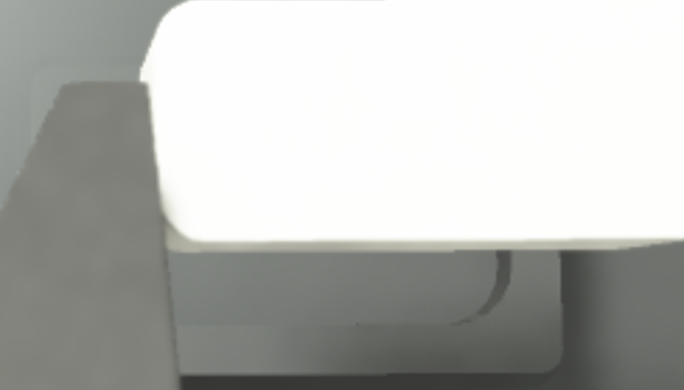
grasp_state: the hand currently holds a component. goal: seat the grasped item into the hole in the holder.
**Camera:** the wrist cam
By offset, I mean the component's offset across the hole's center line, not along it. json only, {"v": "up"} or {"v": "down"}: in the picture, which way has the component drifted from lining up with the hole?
{"v": "up"}
